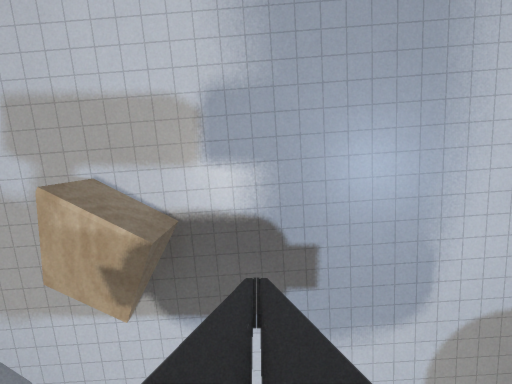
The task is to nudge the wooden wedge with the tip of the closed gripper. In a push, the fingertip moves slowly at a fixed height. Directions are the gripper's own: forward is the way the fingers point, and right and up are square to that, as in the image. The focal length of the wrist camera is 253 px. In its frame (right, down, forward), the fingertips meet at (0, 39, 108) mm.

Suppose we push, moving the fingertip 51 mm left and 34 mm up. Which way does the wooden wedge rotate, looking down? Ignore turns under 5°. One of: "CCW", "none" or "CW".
CCW
